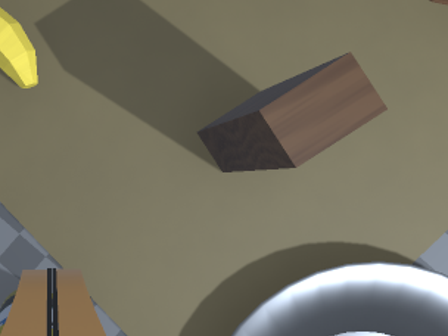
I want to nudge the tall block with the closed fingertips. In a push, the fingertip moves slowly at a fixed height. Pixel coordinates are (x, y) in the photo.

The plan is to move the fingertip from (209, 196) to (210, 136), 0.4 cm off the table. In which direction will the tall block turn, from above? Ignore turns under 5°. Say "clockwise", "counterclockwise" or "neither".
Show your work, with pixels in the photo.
In the photo, it goes mostly up.
The center of mass is at (275, 122). Projected to the push's height, it's at (244, 131).
The push's line passes left of the center of mass.
Pushing up, left of the center of mass, turns it clockwise.
Answer: clockwise
